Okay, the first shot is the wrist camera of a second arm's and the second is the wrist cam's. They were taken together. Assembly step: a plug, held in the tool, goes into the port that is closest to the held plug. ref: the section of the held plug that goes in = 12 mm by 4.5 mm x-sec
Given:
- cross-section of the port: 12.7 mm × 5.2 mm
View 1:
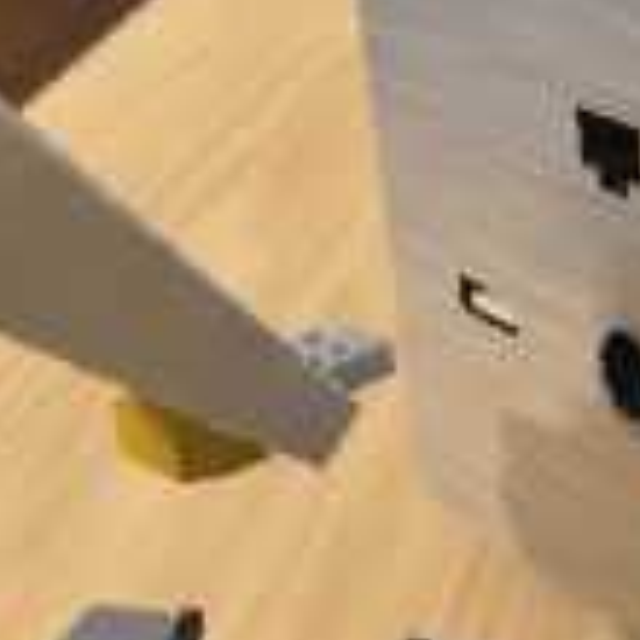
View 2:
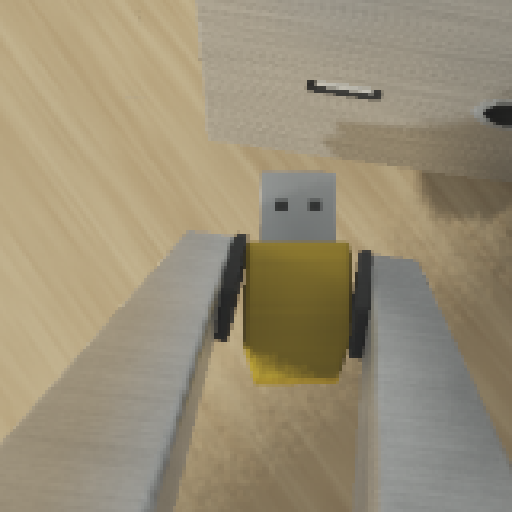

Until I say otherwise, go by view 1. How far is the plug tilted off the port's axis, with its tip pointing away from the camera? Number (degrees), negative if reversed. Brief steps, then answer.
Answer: Tip at (364, 344)
30 mm back along its center line: (162, 433)
If it were straight, that would be at (145, 423)
The difference has a component of 10.8 px toward the camera
At about 2.95 px/mm, that's 10.8 / 2.95 = 3.7 mm
Its back end leans asin(3.7 / 30) = 7° that way, so its tip points away from the camera
Final answer: +7
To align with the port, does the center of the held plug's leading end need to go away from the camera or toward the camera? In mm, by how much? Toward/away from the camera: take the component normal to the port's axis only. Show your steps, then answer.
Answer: View 1: tip at (364, 344), port at (487, 305)
View 2: tip at (298, 175), port at (344, 90)
Let g be the gap along the axis, d the offset away from view 1's camera, and s the offset downward in view 1
s ≈ -0.6 mm
In view 1 it looks 15.9 mm out along the axis: 0.88 g + 0.48 d = 15.9
In view 2 it looks -5.5 mm across the axis (right is positive): -0.9 d + 0.43 s = -5.5
Solving: g = 14.9 mm, d = 5.8 mm
Final answer: 5.8 mm toward
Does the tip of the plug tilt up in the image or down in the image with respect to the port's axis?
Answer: up
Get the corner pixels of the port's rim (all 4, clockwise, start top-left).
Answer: (457, 272), (514, 300), (518, 338), (462, 310)
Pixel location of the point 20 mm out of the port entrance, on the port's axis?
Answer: (350, 355)
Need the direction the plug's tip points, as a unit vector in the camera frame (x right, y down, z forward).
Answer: [0.73, -0.31, 0.61]
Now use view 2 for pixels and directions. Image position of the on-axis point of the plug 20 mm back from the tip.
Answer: (297, 299)
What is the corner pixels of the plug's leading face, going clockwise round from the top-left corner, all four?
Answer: (261, 171), (336, 171), (334, 179), (261, 179)
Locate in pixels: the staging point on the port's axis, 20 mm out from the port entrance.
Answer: (328, 206)
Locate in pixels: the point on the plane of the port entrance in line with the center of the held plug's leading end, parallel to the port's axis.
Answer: (311, 90)
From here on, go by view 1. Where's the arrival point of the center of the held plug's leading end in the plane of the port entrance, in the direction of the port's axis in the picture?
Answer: (465, 308)
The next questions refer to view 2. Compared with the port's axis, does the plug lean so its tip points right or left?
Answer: left
